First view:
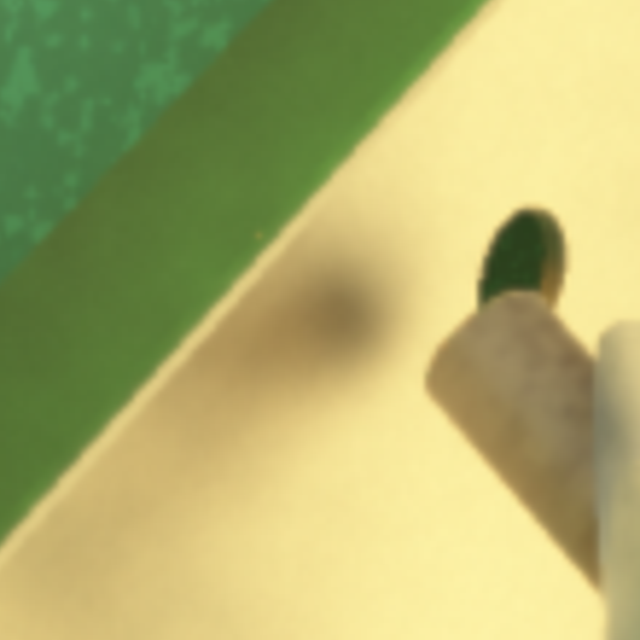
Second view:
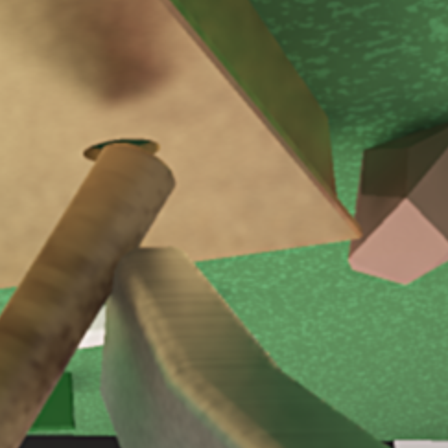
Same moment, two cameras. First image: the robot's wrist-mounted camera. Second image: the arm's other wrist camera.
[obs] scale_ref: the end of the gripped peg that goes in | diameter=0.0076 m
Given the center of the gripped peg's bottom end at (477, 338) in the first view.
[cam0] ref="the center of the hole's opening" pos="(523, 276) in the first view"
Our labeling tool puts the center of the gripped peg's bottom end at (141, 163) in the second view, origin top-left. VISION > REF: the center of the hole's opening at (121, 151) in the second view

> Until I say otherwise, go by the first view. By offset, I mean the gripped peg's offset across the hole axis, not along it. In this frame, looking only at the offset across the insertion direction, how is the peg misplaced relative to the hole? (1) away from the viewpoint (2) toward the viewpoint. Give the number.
2

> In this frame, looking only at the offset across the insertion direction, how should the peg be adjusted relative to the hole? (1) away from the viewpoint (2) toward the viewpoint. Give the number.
1

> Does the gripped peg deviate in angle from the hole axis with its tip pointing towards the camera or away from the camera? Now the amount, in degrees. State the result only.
13° towards

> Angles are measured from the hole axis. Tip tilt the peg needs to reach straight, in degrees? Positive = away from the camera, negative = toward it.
+13°

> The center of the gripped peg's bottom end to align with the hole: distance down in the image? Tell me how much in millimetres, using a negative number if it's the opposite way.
-4

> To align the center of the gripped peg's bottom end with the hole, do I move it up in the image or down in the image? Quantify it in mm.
4 mm up

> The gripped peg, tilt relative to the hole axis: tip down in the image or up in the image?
Up

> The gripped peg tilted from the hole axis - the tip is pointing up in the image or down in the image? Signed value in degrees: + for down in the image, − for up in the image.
-31
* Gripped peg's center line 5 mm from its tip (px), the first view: (539, 409)
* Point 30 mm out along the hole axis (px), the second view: (144, 443)
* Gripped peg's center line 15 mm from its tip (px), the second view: (62, 293)
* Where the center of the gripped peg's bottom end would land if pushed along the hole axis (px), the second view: (137, 119)
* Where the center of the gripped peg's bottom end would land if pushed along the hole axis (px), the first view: (411, 320)

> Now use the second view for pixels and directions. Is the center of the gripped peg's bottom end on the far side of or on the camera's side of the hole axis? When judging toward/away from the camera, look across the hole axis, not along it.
Camera's side
